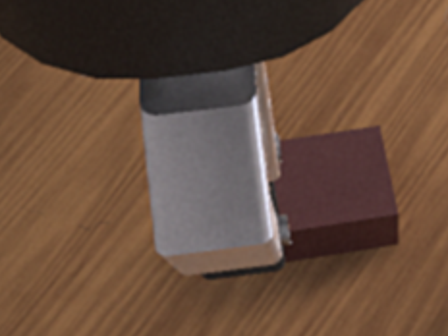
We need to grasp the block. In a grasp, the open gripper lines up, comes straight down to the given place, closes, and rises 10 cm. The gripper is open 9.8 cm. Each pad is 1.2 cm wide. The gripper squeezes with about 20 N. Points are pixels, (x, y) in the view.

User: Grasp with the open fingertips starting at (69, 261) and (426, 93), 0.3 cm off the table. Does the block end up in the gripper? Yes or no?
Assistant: No
